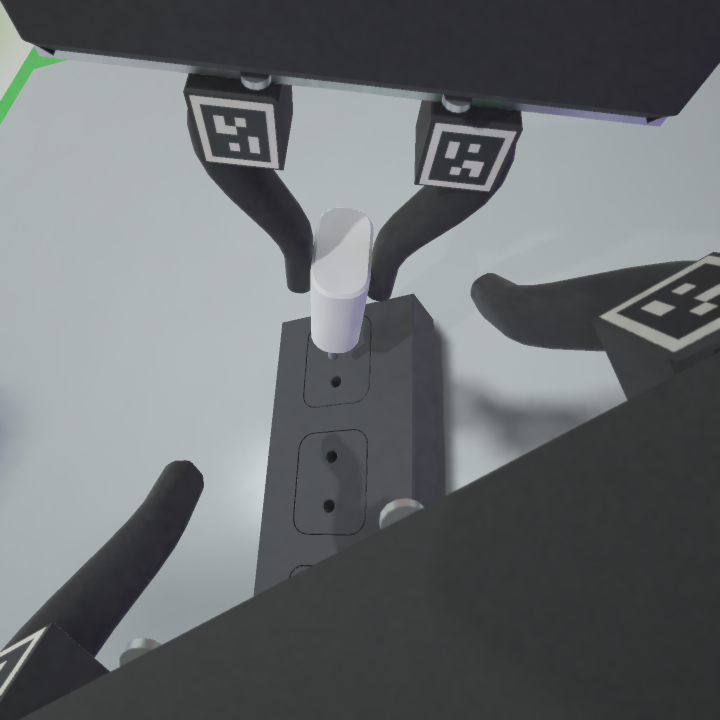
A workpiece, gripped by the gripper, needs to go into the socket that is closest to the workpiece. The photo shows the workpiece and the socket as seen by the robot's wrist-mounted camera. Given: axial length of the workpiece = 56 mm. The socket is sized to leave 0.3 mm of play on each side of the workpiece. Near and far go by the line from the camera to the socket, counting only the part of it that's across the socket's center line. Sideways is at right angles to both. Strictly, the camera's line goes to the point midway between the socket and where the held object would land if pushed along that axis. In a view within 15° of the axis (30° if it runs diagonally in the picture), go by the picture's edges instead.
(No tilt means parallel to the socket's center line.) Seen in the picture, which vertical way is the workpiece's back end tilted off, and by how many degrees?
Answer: Up, 21°
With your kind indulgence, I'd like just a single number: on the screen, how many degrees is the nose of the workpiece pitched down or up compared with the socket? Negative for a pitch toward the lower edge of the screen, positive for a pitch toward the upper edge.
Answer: -21°
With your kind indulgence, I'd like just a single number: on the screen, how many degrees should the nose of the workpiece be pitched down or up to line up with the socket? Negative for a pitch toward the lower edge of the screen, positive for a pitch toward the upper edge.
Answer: +21°
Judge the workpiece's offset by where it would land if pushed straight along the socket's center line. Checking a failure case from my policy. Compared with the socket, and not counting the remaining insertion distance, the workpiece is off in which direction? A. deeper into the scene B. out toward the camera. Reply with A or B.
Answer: B
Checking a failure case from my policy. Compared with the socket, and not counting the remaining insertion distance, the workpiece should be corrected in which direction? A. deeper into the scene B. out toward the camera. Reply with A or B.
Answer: A
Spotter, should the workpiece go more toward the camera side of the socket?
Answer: No
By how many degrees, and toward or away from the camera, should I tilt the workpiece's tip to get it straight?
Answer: 25 degrees, toward the camera.
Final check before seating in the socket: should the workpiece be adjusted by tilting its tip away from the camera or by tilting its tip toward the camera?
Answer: It should be adjusted by tilting its tip 25° toward the camera.
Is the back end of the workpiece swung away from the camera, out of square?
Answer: No
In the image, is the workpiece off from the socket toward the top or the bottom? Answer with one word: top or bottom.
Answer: top
